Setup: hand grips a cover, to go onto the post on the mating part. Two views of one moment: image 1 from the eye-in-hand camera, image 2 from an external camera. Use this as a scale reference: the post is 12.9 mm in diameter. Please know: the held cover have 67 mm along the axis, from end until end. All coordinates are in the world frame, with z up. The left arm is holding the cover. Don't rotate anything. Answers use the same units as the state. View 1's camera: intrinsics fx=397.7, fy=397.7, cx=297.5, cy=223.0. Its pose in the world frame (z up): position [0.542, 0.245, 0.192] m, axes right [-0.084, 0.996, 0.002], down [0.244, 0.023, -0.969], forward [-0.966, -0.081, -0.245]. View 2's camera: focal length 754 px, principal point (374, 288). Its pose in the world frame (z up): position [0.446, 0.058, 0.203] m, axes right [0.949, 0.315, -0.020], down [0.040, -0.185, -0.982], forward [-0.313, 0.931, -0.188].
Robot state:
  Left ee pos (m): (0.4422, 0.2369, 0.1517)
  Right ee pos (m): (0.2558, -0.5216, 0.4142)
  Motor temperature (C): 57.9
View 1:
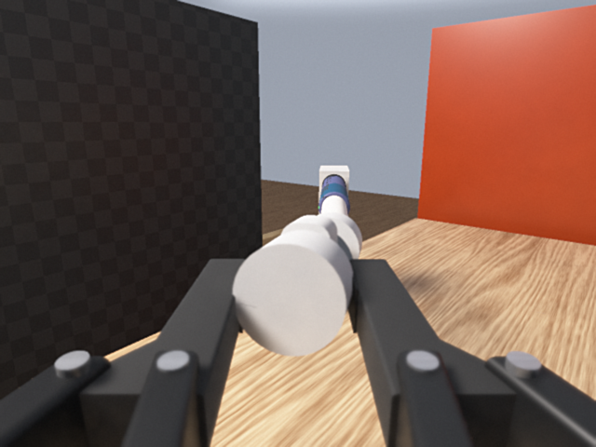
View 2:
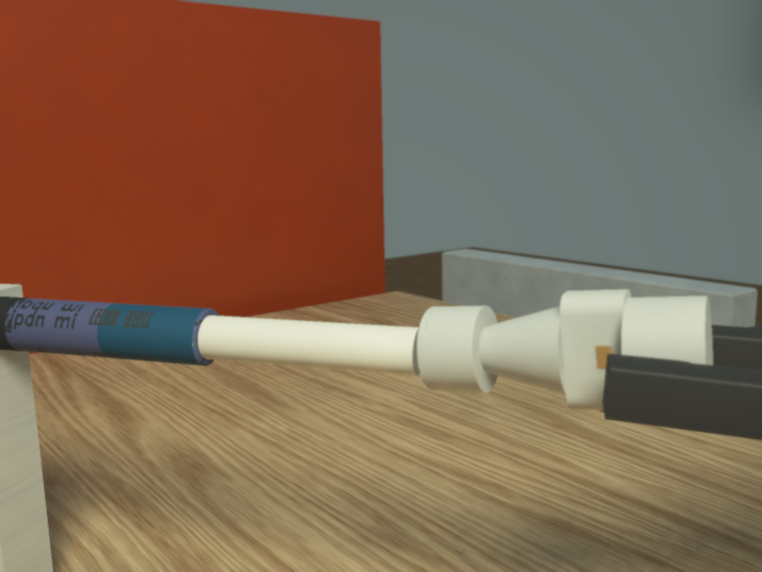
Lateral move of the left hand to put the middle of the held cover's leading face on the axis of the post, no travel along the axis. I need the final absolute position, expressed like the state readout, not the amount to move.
(0.4422, 0.2379, 0.1503)

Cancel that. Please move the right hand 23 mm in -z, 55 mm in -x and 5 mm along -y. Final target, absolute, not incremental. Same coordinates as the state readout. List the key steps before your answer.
Now at (0.2558, -0.5216, 0.4142)
Move by (-0.0550, -0.0050, -0.0230)
x: 0.2558 - 0.0550 = 0.2008
y: -0.5216 - 0.0050 = -0.5266
z: 0.4142 - 0.0230 = 0.3912
So: (0.2008, -0.5266, 0.3912)
